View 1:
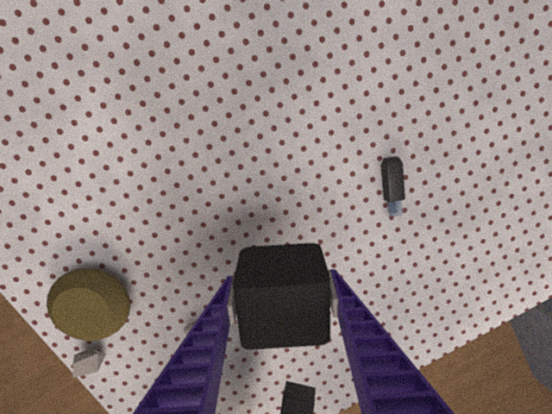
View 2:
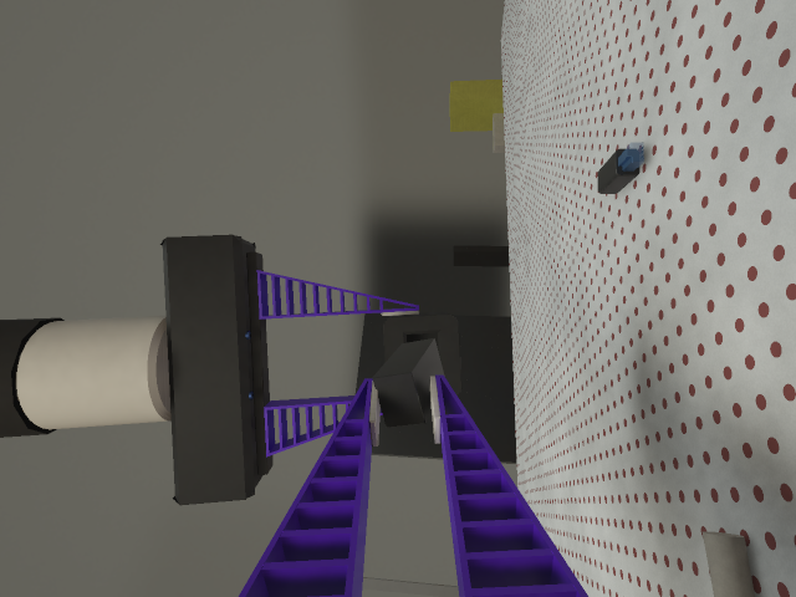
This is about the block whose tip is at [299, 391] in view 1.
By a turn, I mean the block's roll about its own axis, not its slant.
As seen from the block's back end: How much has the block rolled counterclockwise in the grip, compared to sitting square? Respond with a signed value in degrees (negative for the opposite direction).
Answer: 12.2
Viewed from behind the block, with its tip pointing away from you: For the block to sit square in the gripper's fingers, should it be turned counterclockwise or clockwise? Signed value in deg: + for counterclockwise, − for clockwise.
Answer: -12.2
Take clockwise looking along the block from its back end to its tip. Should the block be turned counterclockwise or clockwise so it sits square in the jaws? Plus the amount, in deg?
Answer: clockwise, 12.2 deg
